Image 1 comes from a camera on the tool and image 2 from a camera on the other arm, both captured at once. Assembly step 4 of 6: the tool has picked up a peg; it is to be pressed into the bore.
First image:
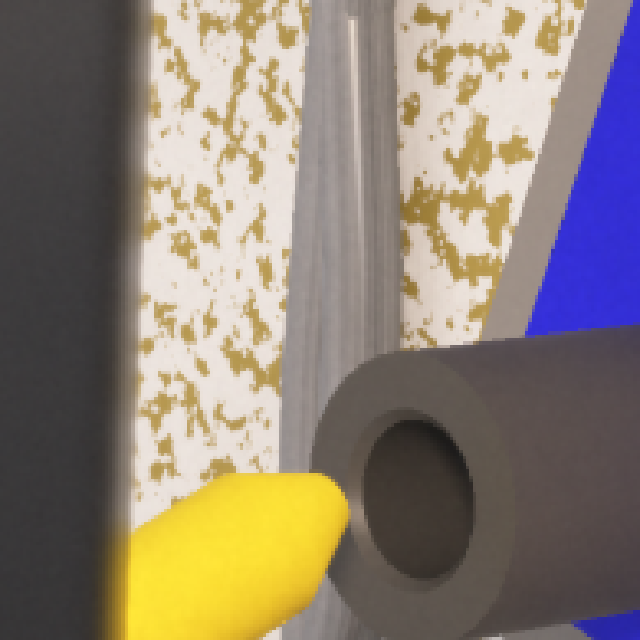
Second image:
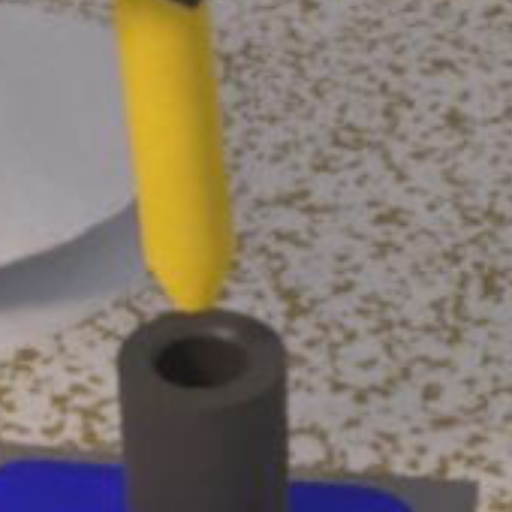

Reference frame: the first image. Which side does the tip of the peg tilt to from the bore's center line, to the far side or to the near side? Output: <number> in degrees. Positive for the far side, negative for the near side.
-4
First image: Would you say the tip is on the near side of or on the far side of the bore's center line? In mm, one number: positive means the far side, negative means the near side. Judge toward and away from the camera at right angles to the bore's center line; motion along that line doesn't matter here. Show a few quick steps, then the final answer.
The first image: tip at (326,501), bore at (408,500)
The second image: tip at (196,306), bore at (201,356)
Let g be the gap along the axis, d the offset away from the first image's camera, and s the offset downward in the first image
s ≈ -0.7 mm
In the first image it looks 4.6 mm out along the axis: 0.73 g + 0.68 d = 4.6
In the second image it looks -0.3 mm across the axis (right is positive): 0.92 d - 0.39 s = -0.3
Solving: g = 6.9 mm, d = -0.6 mm
=> -0.6
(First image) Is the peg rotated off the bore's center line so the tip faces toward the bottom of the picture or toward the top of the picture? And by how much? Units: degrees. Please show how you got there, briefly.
Tip at (326,501)
10 mm back along its center line: (202,581)
If it were straight, that would be at (192,520)
The difference has a component of 61.6 px toward the bottom of the picture
At about 17.83 px/mm, that's 61.6 / 17.83 = 3.5 mm
Its back end leans asin(3.5 / 10) = 20° that way, so its tip points toward the top of the picture
=> 20 degrees up
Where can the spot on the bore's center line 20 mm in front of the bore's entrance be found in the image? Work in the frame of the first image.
(144,540)
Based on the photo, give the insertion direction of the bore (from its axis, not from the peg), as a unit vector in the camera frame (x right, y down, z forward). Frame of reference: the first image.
[0.83, -0.15, 0.54]
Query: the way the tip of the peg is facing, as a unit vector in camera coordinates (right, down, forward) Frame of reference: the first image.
[0.76, -0.49, 0.43]
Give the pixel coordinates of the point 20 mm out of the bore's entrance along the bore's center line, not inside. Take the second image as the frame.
(194,189)
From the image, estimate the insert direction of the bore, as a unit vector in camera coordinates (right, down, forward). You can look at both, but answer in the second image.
[0.05, 0.79, 0.60]
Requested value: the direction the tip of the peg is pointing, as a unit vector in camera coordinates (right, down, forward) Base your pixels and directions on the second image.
[0.12, 0.95, 0.29]
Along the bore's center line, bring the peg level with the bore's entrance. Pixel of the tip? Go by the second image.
(198,361)
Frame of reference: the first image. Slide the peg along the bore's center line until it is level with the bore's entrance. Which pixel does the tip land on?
(414,488)
